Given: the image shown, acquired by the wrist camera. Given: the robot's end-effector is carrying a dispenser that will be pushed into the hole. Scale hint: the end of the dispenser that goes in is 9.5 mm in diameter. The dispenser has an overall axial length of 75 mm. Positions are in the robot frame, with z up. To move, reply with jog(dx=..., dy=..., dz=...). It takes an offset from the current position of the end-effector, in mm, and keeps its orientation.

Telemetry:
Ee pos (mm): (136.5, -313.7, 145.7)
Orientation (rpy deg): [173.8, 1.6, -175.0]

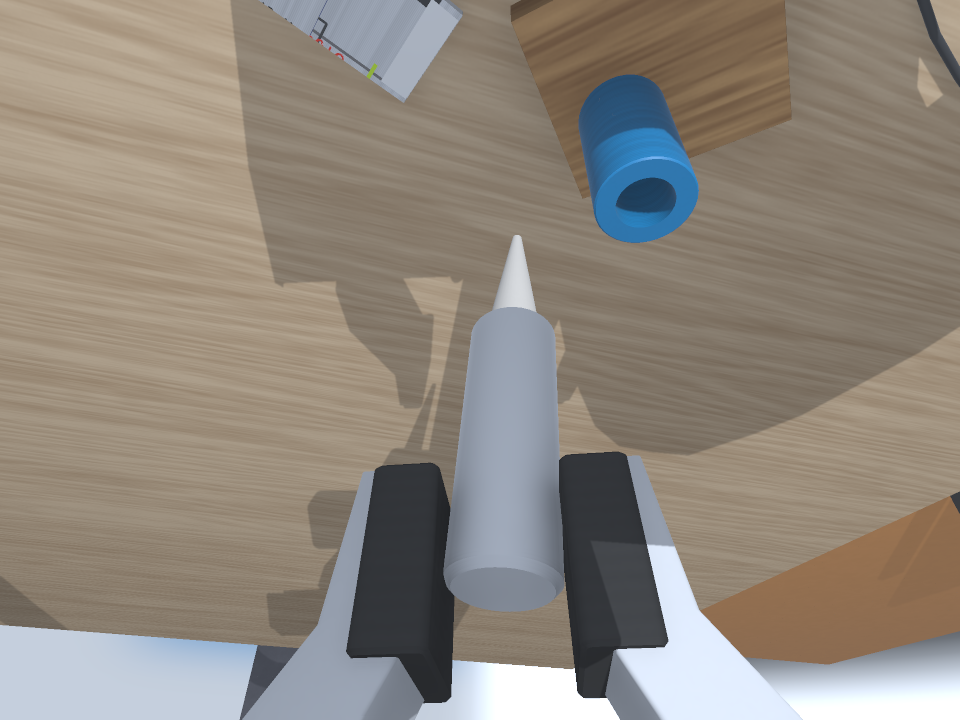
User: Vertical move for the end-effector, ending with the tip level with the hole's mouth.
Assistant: jog(dx=0.0, dy=0.0, dz=-15.3)
